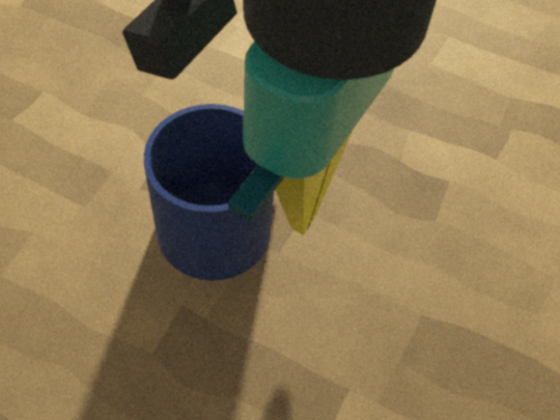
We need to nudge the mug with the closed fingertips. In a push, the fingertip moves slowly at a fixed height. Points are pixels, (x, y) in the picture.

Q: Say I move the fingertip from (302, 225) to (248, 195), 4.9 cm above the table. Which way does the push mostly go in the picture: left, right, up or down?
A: left

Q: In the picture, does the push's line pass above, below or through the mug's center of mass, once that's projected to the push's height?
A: Through it

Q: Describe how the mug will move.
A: It slides along with almost no turn.
